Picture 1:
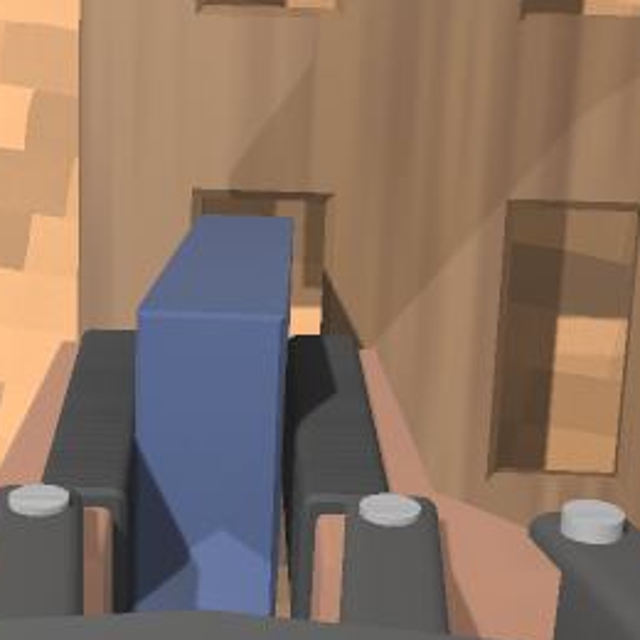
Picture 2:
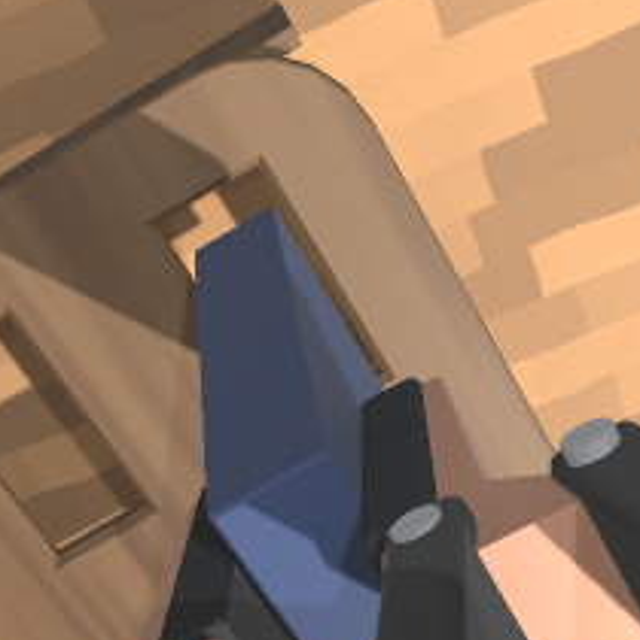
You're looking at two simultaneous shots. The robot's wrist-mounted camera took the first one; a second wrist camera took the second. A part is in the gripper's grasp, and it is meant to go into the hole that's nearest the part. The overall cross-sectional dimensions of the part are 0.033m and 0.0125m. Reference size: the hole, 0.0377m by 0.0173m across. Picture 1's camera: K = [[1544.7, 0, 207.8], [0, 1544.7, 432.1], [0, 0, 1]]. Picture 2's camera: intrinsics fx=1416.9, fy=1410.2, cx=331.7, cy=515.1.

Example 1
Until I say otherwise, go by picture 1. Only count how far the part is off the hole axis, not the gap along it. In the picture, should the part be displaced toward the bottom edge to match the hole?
Yes
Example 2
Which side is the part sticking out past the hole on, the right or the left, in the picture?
left
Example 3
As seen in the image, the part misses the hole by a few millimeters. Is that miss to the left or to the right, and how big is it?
To the left, 2 mm
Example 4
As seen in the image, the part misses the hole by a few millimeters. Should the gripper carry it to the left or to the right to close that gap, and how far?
To the right, 2 mm
